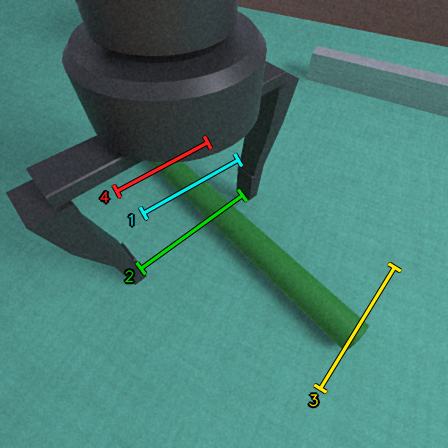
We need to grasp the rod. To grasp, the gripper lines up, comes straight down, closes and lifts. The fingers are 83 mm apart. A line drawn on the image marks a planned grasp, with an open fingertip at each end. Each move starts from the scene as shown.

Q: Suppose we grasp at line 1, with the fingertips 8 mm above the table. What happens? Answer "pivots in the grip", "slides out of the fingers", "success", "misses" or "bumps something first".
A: success

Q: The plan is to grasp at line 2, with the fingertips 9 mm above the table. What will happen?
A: It's held firmly, and lifts cleanly.
